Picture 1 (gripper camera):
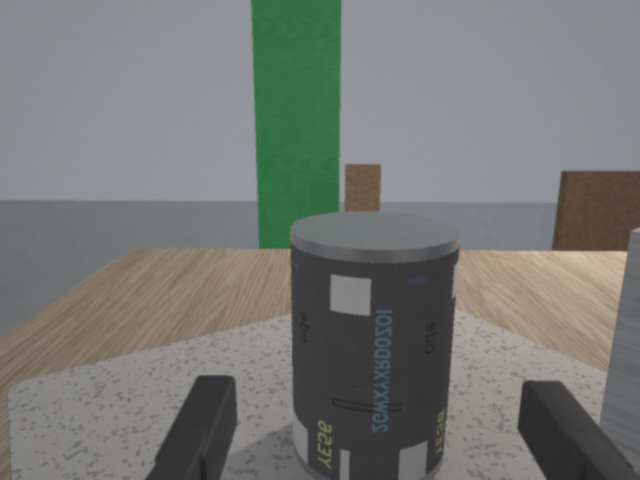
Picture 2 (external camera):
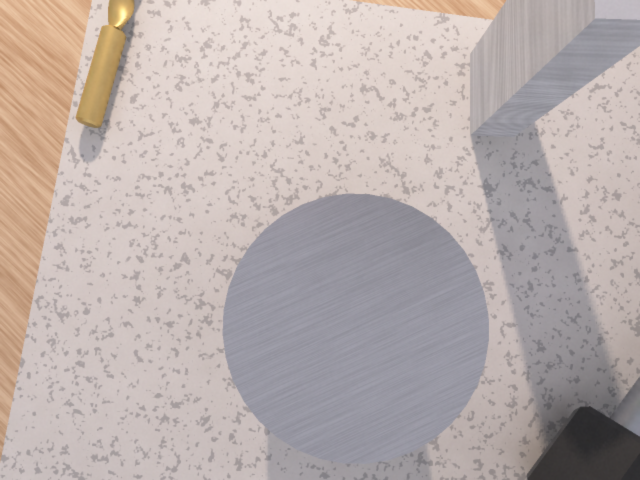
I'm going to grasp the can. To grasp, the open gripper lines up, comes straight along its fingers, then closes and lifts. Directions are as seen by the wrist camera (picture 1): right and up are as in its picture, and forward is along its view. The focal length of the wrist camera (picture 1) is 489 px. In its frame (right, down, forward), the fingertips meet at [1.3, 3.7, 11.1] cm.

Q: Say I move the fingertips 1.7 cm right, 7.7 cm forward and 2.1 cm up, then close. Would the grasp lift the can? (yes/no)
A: no

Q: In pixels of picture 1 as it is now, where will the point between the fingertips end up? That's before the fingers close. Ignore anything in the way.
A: [398, 281]
